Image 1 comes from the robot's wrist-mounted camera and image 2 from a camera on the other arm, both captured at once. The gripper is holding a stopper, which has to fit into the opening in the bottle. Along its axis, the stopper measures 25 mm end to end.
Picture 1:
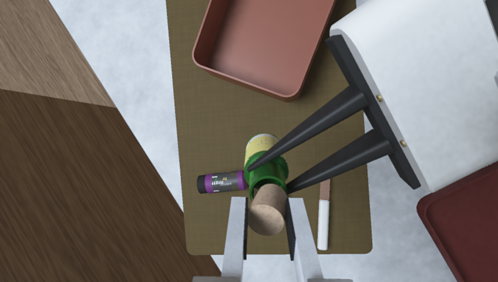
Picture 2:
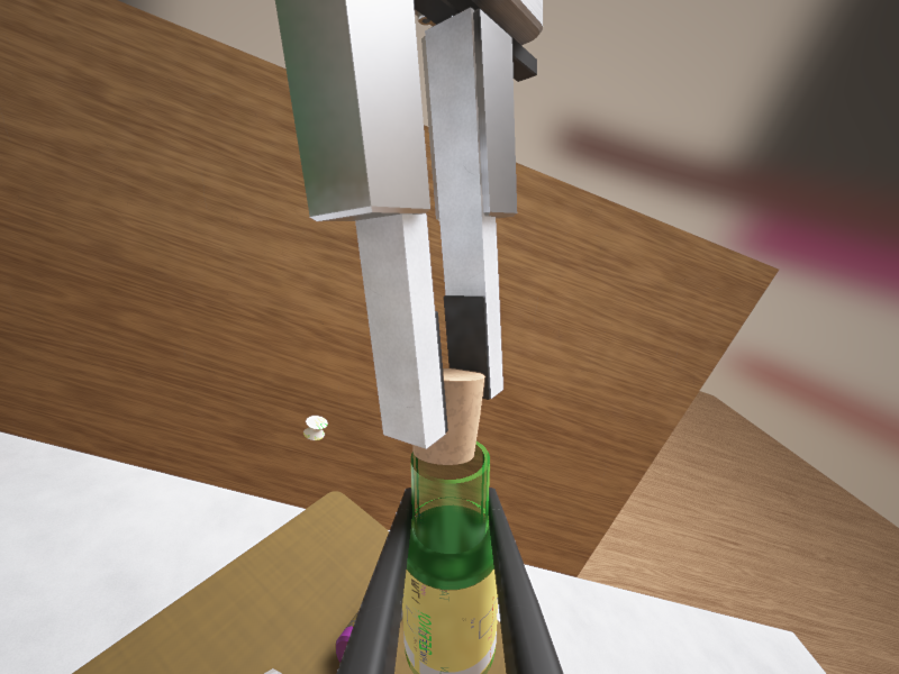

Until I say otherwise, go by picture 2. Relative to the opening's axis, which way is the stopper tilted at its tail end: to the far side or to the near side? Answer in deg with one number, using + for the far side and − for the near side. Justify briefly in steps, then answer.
If it were straight, the stopper would be seen about 55° from end-on
It's seen about 69° from end-on
Its tail end leans 69 - 55 = 14° to the far side, so its leading end points to the near side
Answer: 14
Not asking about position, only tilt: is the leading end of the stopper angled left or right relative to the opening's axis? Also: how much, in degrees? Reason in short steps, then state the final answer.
Leading end at (443, 452)
20 mm back along its center line: (447, 390)
If it were straight, that would be at (443, 394)
The difference has a component of 4.1 px right
At about 3.25 px/mm, that's 4.1 / 3.25 = 1.3 mm
Its tail end leans asin(1.3 / 20) = 4° that way, so its leading end points left
Answer: 4° left
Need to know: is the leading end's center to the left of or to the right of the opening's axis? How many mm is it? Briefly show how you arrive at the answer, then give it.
Leading end at (443, 452), opening at (450, 456)
Gap along the axis ≈ 2.8 mm
Pushed straight in, it lands at (443, 459)
Its miss has a component of 6.7 px left
Scale that way ≈ 3.11 px/mm
Offset = 6.7 / 3.11 = 2.2 mm
Answer: 2.2 mm left
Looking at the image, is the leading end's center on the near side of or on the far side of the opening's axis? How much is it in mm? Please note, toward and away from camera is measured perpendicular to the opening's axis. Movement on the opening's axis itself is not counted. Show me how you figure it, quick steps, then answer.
Picture 2: leading end at (443, 452), opening at (450, 456)
Picture 1: leading end at (272, 196), opening at (268, 193)
Let g be the gap along the axis, d the offset away from picture 2's camera, and s the offset to the right in picture 2
s ≈ -2.2 mm
In picture 2 it looks 1.3 mm out along the axis: 0.82 g + 0.58 d + 0.01 s = 1.3
In picture 1 it looks 2.4 mm across the axis (right is positive): -0.87 d - 0.49 s = 2.4
Solving: g = 2.7 mm, d = -1.5 mm
Answer: 1.5 mm to the near side
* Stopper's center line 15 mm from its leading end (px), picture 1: (267, 210)
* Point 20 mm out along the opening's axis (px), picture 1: (269, 209)
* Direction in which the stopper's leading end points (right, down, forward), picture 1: [0.24, -0.41, 0.88]
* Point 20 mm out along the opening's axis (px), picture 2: (450, 400)
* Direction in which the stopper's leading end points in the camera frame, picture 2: [-0.06, 1.00, 0.06]
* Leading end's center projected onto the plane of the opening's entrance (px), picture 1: (271, 194)
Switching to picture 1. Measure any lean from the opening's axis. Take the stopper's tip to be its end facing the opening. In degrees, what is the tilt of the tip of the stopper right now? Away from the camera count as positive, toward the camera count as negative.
-3°
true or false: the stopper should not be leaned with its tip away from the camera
false
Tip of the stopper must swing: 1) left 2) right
1
